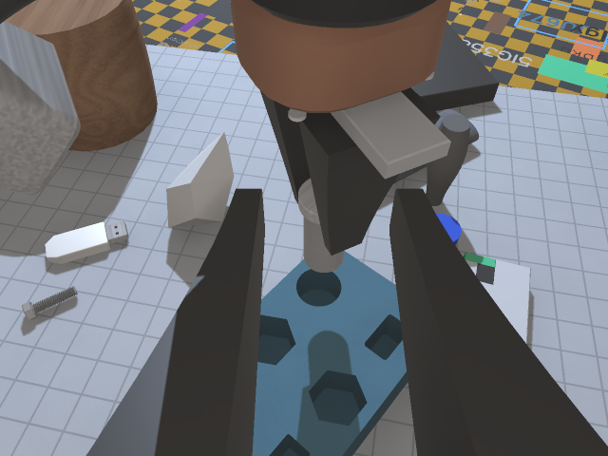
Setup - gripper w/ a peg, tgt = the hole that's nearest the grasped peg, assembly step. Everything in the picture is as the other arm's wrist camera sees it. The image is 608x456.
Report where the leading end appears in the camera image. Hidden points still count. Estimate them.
(323, 258)

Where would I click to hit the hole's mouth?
(318, 286)

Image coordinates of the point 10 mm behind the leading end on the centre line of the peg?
(324, 245)

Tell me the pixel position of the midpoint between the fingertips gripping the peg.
(327, 222)

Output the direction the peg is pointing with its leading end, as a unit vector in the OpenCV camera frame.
[0.00, 0.62, 0.79]

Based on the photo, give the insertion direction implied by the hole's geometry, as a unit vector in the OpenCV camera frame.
[0.00, 0.62, 0.78]

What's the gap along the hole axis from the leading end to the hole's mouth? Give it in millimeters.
27.0 mm

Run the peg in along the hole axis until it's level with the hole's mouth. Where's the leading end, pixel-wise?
(322, 288)

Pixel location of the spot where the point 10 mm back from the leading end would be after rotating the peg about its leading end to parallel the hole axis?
(324, 245)

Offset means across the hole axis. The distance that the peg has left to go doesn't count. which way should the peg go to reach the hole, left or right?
left

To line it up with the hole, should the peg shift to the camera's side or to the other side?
the other side

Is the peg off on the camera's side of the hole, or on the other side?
the camera's side

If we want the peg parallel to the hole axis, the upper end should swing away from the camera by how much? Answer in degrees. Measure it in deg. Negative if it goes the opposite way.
0
